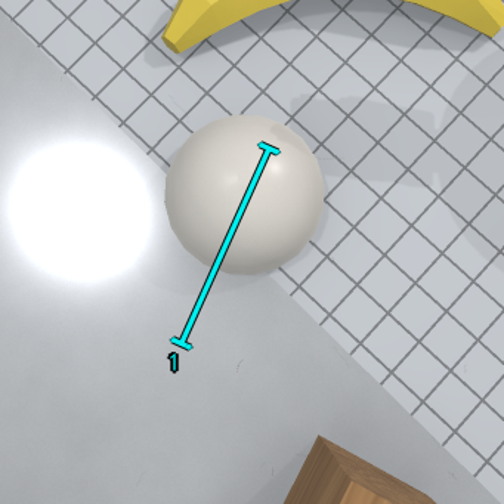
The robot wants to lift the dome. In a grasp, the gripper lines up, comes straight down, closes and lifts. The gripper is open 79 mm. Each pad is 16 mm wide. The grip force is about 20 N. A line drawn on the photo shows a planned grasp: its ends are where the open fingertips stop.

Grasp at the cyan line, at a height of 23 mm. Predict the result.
A finger hits the dome on the way in.
